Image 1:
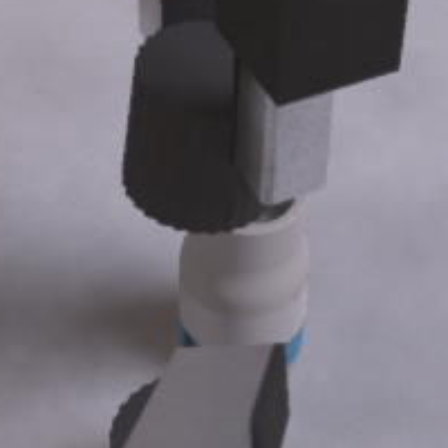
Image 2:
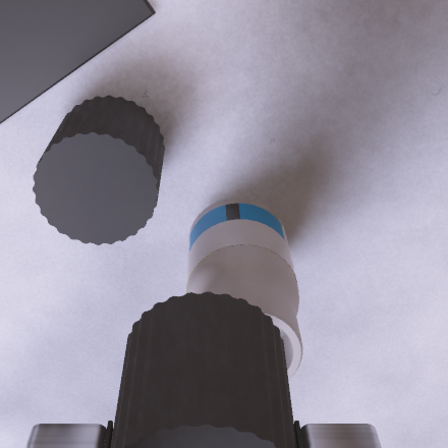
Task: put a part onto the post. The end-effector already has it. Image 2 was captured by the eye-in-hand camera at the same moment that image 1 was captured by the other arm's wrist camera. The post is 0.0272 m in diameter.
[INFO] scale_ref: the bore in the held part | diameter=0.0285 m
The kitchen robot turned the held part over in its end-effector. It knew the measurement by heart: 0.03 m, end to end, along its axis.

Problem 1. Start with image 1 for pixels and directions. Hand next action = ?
Swing the part's rear end 6 deg to the left and 2 deg toward the viewer, pivoting on its leading end. Shift the part 10.9 mm to the right and 17.3 mm away from the viewer. Then slide it straight on.
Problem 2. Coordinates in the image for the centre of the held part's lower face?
(199, 180)
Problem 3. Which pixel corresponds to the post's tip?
(248, 190)
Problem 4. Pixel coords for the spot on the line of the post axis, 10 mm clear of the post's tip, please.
(249, 158)
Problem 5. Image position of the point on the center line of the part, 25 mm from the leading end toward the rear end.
(214, 87)
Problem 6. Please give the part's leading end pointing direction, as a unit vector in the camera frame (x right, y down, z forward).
[-0.20, 0.79, 0.58]
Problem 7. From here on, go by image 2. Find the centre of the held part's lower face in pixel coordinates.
(205, 351)
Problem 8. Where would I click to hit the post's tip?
(247, 355)
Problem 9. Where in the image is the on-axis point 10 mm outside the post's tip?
(250, 384)
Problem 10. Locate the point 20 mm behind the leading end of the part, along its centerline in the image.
(203, 435)
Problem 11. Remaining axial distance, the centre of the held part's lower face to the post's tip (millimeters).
19.3 mm
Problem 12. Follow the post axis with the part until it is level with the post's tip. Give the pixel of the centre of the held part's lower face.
(204, 295)
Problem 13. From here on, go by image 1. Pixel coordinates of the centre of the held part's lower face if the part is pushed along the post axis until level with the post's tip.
(197, 244)
